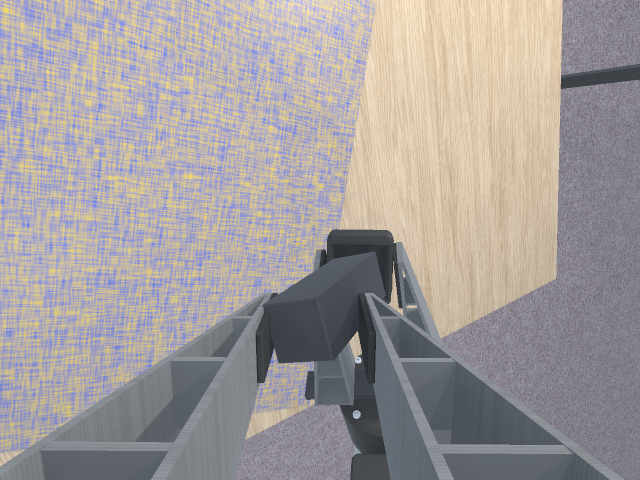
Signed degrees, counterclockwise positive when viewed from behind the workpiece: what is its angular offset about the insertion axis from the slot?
+15
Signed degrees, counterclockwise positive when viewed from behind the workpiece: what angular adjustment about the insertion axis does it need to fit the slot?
-15
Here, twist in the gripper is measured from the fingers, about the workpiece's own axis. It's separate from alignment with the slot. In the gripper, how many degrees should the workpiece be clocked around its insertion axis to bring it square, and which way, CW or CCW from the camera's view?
15° CW
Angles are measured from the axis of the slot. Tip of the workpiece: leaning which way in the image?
Right
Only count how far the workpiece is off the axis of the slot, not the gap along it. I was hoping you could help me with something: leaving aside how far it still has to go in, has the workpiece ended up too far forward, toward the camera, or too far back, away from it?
forward
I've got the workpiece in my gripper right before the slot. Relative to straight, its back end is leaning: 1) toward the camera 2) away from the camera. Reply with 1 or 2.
2
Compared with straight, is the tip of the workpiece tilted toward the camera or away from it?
The tip is tilted 2° toward the camera.
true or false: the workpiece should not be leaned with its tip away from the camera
false
